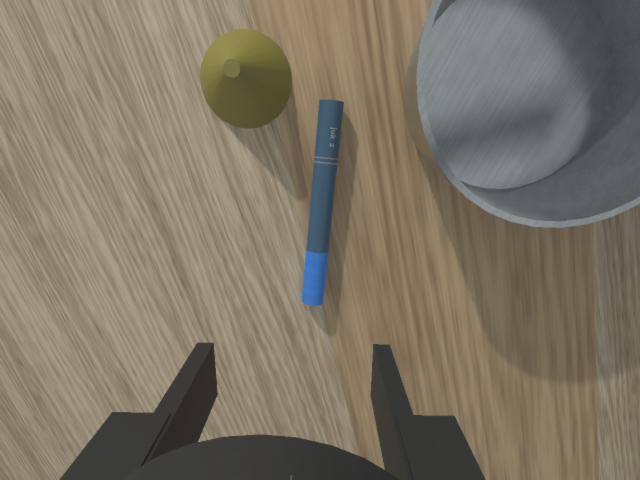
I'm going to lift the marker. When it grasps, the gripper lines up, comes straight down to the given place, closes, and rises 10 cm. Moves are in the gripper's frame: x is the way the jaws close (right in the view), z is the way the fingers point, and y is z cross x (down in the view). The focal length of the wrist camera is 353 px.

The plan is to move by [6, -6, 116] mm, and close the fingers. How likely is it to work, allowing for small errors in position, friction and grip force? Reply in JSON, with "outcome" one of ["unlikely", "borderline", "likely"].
{"outcome": "unlikely"}

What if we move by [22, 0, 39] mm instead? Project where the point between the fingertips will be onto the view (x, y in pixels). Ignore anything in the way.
[343, 321]

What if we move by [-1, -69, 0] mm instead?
[288, 191]
